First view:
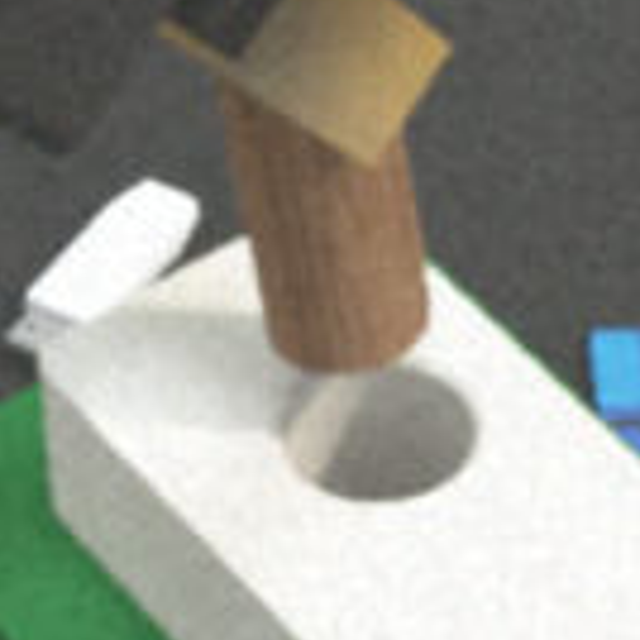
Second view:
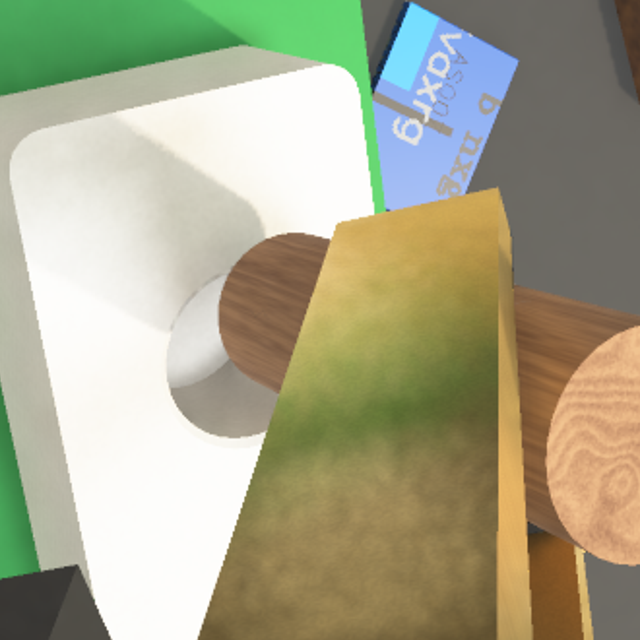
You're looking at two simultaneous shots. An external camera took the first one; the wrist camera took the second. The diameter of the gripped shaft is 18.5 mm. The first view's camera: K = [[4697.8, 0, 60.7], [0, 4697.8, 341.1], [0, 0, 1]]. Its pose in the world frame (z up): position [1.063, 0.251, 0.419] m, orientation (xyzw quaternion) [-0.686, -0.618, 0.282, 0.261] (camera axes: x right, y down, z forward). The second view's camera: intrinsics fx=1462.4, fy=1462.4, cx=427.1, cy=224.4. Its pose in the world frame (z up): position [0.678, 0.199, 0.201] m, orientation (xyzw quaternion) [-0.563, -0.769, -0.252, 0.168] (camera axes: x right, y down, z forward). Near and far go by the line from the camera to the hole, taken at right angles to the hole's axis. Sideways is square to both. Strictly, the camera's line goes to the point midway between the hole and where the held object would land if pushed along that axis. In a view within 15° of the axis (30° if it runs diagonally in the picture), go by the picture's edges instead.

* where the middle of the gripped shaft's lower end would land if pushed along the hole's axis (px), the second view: x=257, y=292
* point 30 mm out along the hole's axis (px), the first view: x=372, y=229
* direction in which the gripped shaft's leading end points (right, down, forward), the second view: [-0.47, -0.09, 0.88]
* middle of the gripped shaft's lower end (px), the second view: x=292, y=311
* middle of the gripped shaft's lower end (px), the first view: x=349, y=319
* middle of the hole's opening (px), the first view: x=377, y=426
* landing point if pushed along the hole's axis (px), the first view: x=351, y=378
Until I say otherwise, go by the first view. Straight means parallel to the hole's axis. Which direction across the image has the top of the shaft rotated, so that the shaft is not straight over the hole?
Left
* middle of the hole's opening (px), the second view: x=251, y=355
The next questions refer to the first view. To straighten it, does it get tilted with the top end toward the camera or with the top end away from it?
Top toward
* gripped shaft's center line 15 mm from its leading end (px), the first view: x=329, y=215
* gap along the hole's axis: 0.93 cm
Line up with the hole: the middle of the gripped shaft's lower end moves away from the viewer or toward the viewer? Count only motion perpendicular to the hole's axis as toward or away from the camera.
toward
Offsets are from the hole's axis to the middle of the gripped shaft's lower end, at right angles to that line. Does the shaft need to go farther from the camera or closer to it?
Closer to the camera, by 7.5 mm.
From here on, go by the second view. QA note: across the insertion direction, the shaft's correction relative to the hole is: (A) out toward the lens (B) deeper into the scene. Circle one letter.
B
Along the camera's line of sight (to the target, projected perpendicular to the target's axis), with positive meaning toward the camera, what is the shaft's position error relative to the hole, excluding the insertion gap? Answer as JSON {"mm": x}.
{"mm": 3.8}
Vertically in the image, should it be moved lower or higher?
Lower
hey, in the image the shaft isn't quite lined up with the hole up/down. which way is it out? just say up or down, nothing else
up
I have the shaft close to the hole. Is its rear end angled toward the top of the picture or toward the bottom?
Top
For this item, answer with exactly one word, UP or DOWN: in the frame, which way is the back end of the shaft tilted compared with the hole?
UP
